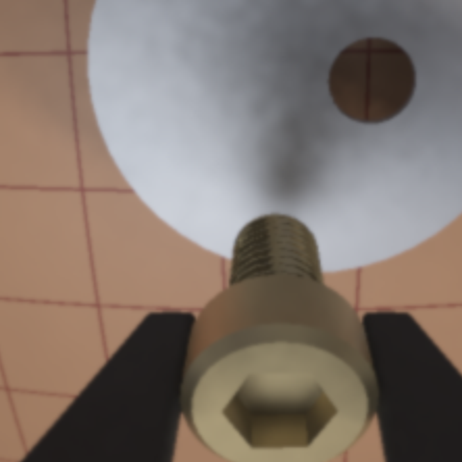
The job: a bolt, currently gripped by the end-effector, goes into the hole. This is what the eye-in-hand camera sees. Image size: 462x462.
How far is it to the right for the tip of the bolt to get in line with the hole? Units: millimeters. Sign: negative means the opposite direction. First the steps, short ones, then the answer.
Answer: Tip at x=275, y=250, hole at x=372, y=81
Gap along the axis ≈ 16.8 mm
Pushed straight in, it lands at x=275, y=210
Its miss has a component of 119.0 px to the left
Scale that way ≈ 5.03 px/mm
Offset = 119.0 / 5.03 = 23.7 mm
Answer: 23.7
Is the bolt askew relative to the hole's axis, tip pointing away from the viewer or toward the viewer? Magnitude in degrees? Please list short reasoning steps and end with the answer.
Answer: If it were straight, the bolt would be seen about 29° from end-on
It's seen about 27° from end-on
Its tail end leans 29 - 27 = 2° toward the viewer, so its tip points away from the viewer
Answer: away, 2°
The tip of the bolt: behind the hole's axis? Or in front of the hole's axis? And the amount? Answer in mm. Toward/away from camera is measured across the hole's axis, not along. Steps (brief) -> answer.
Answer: Tip at x=275, y=250, hole at x=372, y=81
Gap along the axis ≈ 16.8 mm
Pushed straight in, it lands at x=275, y=210
Its miss has a component of 110.7 px away from the viewer
Scale that way ≈ 4.69 px/mm
Offset = 110.7 / 4.69 = 23.6 mm
Answer: behind, 23.6 mm
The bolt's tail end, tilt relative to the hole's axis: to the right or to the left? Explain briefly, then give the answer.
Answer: Tip at x=275, y=250
30 mm back along its center line: x=277, y=343
If it were straight, that would be at x=273, y=351
The difference has a component of 5.7 px to the right
At about 6.96 px/mm, that's 5.7 / 6.96 = 0.8 mm
Its tail end leans asin(0.8 / 30) = 2° that way, so its tip points to the left
Answer: right
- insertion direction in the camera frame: [0.00, -0.28, 0.96]
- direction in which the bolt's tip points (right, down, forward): [-0.02, -0.24, 0.97]
